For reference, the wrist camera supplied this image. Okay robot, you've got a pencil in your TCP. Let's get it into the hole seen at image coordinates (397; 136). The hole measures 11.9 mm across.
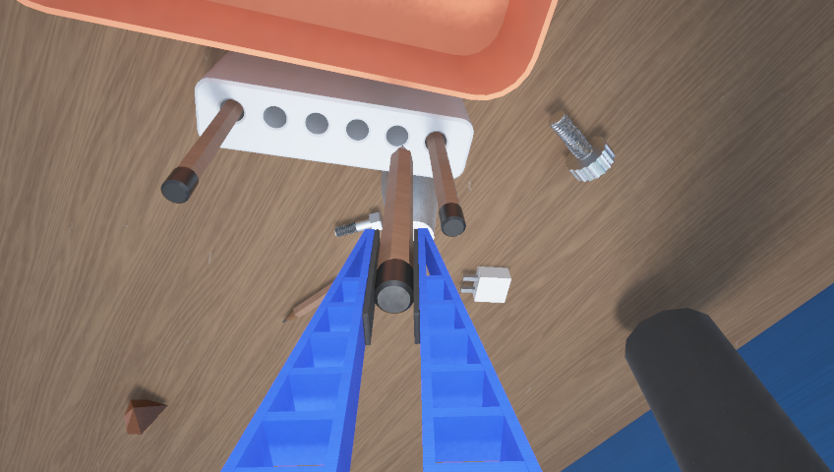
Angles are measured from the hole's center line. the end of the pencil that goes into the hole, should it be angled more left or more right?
left
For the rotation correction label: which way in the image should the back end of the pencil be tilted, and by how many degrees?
Right, 2.4°
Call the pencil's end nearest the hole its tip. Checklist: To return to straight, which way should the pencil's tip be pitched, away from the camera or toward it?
The tip should be pitched 7.4° toward the camera.
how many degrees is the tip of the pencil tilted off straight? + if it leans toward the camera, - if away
-7.4°
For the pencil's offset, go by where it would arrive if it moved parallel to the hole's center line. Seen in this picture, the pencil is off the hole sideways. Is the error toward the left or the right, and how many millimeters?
Toward the right, 2 mm
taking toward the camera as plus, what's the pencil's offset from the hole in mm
+8 mm
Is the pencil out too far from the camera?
No
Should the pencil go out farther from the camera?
Yes
